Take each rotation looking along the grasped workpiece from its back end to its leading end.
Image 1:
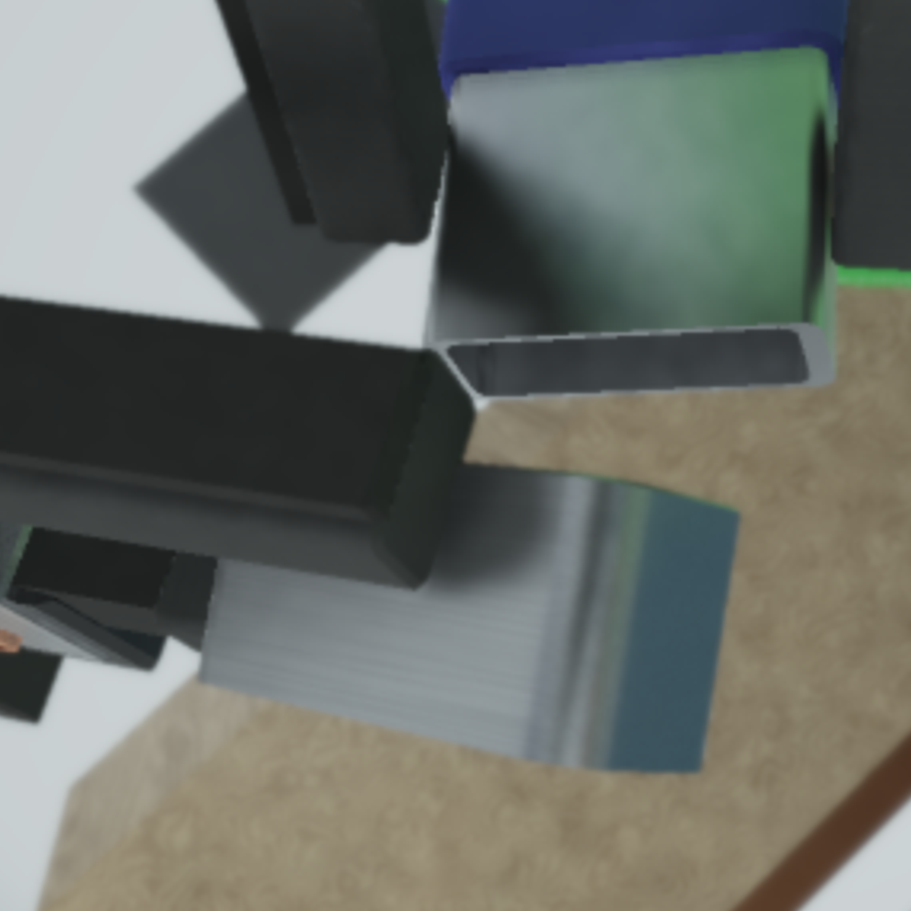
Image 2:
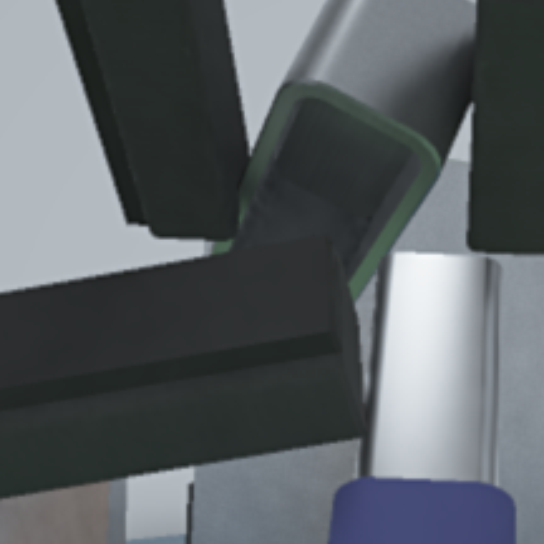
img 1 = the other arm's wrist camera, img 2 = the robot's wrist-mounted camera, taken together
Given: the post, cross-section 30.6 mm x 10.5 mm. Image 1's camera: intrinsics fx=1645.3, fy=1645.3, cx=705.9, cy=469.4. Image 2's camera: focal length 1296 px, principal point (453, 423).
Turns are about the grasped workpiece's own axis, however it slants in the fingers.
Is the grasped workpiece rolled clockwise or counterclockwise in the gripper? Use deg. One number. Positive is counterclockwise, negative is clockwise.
21
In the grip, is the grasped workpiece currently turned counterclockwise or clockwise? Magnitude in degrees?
counterclockwise, 21°
